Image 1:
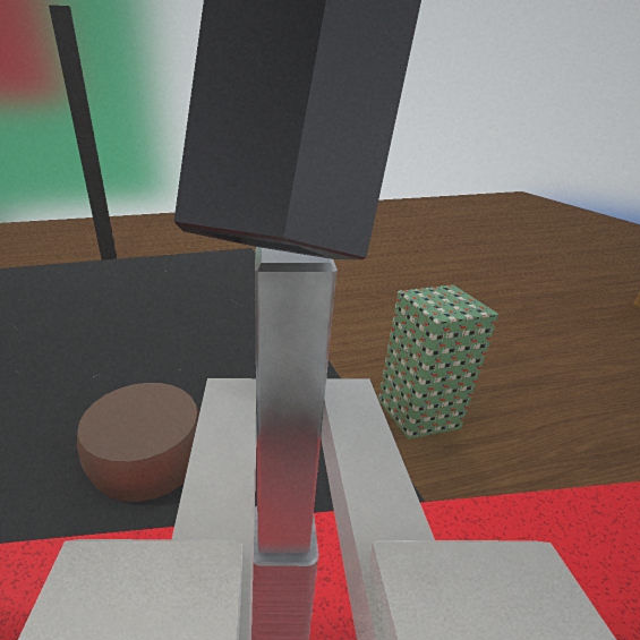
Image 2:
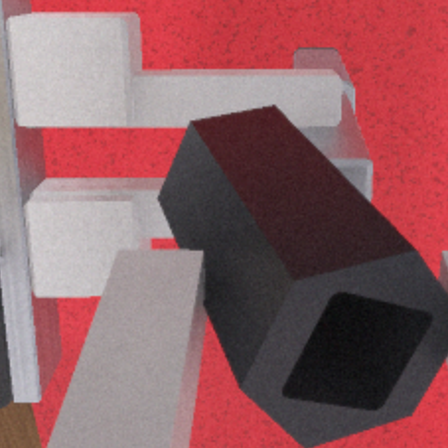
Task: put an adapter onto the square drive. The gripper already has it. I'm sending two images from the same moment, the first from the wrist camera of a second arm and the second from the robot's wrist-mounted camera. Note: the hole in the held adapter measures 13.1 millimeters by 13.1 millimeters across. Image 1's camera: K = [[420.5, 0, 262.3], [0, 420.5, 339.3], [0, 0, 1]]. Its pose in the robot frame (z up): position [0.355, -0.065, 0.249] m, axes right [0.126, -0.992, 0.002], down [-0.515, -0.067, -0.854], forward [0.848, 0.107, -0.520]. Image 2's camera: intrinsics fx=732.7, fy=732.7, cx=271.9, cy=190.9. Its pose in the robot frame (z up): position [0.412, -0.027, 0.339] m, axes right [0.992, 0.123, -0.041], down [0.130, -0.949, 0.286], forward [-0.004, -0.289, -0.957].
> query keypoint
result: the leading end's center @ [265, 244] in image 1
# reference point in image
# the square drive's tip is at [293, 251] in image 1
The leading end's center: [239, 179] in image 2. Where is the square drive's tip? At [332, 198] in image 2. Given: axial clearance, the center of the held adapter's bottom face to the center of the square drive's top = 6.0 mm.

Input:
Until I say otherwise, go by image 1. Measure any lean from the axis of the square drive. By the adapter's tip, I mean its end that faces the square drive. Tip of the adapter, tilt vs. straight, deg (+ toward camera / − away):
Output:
22°

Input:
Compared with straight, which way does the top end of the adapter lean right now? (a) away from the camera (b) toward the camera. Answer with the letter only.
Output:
a

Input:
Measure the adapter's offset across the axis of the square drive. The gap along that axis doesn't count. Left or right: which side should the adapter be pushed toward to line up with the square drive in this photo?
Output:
right

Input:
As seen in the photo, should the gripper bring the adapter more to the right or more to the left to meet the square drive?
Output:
It should bring it more to the right.

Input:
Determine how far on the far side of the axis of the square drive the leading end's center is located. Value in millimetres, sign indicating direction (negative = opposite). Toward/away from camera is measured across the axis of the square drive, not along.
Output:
-15

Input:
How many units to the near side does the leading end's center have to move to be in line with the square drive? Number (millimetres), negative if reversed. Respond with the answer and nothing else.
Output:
-15

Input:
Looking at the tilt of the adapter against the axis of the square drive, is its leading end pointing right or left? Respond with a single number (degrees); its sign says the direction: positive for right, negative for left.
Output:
-9

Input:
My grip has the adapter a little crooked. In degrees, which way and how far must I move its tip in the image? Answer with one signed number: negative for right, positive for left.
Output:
-9°

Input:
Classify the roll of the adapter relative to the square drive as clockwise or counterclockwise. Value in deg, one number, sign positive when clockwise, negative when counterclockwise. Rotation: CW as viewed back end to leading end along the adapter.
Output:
24
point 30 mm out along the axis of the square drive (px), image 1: [302, 22]
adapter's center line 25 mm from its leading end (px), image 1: [302, 28]
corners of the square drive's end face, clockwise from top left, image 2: [299, 166], [367, 166], [364, 230], [298, 229]
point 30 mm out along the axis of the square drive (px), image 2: [341, 270]
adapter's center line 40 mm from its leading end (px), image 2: [346, 336]
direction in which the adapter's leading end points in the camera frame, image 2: [-0.32, -0.43, 0.84]
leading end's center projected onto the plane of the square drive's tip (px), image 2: [242, 169]
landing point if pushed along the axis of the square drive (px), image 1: [265, 287]
